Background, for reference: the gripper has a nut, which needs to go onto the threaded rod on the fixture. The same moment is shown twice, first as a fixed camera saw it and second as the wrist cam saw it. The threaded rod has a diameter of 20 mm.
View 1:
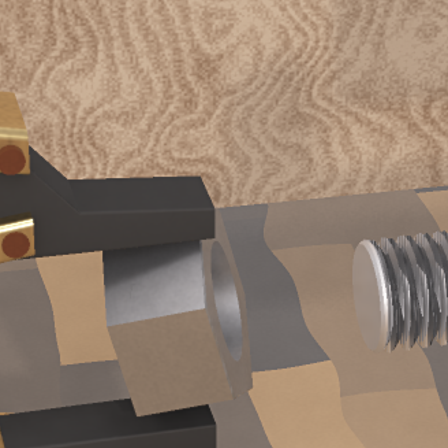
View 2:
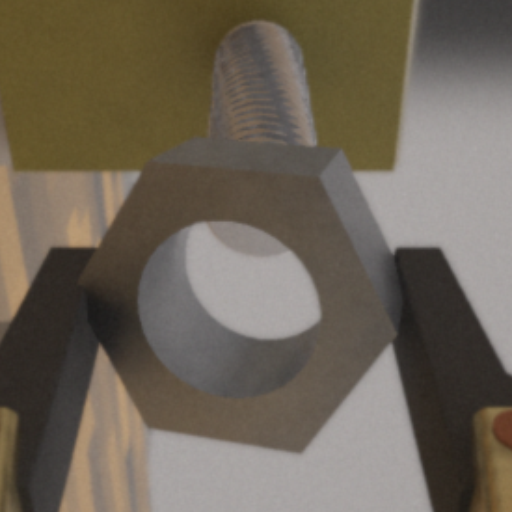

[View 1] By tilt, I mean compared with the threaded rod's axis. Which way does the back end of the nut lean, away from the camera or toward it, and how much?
Away from the camera, 22 degrees.
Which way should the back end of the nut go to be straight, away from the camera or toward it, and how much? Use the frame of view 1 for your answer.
Toward the camera, 22 degrees.
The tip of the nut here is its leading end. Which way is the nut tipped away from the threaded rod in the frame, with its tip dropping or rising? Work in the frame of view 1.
rising
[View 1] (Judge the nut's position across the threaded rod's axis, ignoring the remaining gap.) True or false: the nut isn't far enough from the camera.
False
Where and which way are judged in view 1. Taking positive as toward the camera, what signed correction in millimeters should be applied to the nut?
+5 mm
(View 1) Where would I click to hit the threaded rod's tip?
[366, 297]
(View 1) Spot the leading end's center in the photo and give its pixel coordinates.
[226, 300]
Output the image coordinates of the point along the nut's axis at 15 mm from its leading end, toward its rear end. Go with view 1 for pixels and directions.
[141, 316]
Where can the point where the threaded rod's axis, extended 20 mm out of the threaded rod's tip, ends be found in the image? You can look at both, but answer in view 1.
[251, 311]
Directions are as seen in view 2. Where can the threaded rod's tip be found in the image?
[264, 209]
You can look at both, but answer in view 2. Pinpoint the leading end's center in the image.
[261, 264]
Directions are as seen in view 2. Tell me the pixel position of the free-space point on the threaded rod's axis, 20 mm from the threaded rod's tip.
[267, 285]
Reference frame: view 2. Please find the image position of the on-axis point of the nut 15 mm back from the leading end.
[231, 305]
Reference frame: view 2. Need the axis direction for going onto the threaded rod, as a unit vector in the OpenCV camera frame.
[0.00, -0.55, 0.84]
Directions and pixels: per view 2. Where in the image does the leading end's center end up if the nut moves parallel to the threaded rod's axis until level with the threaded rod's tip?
[259, 178]
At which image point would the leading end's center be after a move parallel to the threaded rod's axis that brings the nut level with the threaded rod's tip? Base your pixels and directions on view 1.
[357, 285]
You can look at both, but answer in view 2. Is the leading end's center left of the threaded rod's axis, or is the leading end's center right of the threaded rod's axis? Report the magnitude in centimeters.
Left, 0.1 cm
